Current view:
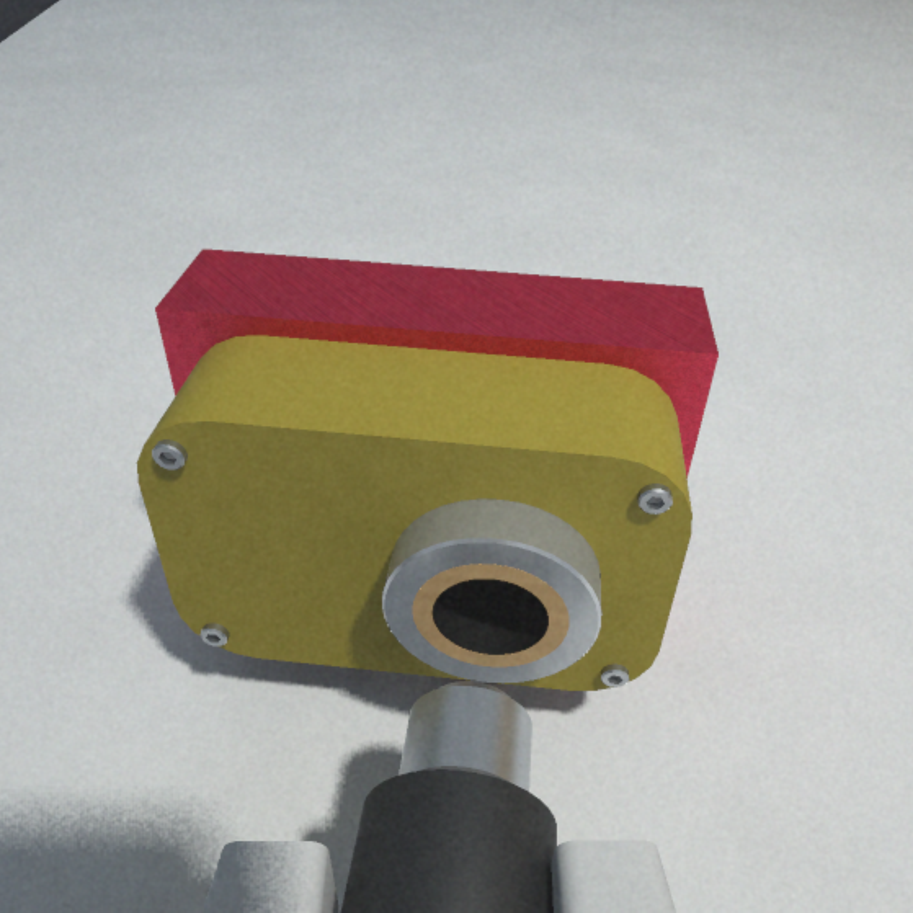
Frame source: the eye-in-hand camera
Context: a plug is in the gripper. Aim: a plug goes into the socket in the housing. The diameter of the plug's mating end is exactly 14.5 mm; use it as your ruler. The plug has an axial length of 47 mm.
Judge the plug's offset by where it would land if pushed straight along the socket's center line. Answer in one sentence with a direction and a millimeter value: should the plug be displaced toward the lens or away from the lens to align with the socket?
It should be displaced 3.3 mm toward the lens.
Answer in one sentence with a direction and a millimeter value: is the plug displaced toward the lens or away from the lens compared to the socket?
It is displaced 3.3 mm away from the lens.
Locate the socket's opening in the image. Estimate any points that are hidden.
(490, 618)
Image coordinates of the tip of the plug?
(472, 706)
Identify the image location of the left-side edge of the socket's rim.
(432, 611)
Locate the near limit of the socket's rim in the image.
(494, 579)
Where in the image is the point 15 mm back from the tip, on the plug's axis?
(458, 831)
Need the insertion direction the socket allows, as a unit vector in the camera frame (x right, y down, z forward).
[0.10, -0.61, 0.79]
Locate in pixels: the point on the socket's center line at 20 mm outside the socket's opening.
(474, 764)
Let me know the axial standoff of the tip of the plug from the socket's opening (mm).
10.8 mm
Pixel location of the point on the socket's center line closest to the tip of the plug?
(482, 691)
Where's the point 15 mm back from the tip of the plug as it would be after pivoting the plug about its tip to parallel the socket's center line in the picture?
(458, 831)
